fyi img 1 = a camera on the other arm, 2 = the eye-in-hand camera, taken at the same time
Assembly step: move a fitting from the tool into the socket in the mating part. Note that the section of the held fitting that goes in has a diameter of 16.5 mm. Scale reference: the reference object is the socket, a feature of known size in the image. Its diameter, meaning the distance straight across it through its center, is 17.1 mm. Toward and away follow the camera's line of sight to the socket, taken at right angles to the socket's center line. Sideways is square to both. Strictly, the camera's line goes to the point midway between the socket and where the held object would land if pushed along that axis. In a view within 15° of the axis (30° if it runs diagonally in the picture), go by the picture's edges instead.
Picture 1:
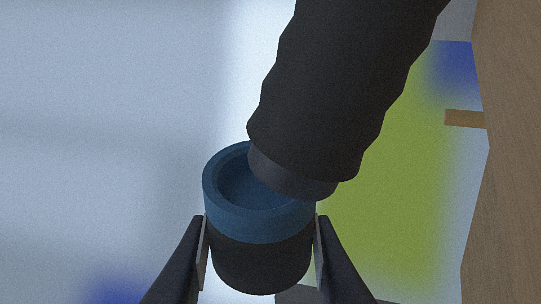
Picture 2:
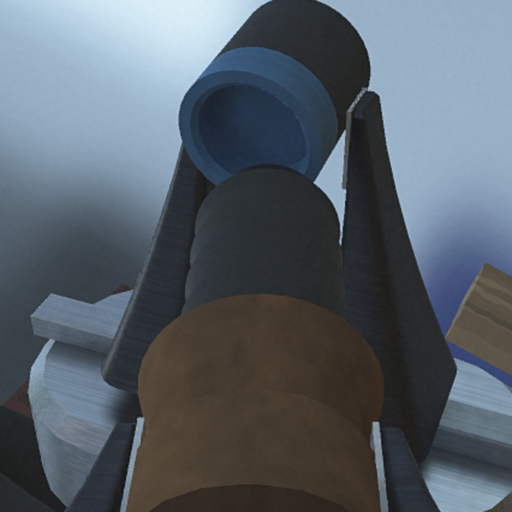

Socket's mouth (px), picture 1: (260, 175)
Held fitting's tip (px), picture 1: (290, 172)
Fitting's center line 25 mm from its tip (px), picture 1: (351, 40)
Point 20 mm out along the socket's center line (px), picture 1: (258, 87)
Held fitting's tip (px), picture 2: (268, 212)
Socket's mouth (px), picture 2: (249, 140)
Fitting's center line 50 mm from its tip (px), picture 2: (258, 454)
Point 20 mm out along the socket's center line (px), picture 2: (192, 220)
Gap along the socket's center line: 0.69 cm
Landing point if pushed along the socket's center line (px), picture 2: (285, 185)
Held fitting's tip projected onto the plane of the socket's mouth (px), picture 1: (289, 199)
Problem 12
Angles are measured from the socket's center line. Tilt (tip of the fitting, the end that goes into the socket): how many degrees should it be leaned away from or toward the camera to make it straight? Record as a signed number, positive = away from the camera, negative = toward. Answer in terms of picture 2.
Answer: -17°
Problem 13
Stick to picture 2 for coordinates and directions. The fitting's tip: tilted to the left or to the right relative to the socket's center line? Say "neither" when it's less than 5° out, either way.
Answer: Left
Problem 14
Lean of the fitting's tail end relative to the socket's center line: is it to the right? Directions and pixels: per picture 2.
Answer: Yes
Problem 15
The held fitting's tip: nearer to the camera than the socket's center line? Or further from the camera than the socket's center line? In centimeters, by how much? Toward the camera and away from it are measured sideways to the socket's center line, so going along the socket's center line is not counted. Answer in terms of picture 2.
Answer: Further, 0.34 cm
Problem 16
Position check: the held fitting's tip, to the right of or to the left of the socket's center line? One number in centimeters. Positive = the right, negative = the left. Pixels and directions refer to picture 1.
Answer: 0.57
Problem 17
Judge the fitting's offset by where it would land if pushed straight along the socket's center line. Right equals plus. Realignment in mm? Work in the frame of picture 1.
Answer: -5.7 mm
